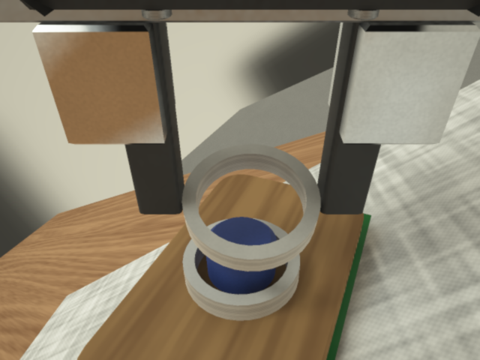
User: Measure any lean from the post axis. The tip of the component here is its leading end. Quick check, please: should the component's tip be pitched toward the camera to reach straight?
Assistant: Yes
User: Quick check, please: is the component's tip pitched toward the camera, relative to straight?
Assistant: No
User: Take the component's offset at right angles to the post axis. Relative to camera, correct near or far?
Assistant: Far
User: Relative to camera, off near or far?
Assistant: Near
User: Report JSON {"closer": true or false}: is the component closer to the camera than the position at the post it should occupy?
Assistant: {"closer": true}
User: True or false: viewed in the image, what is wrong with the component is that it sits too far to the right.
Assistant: True
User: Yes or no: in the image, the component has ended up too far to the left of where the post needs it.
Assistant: No
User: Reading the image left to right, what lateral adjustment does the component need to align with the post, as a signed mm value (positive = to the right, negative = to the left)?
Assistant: -3.4 mm
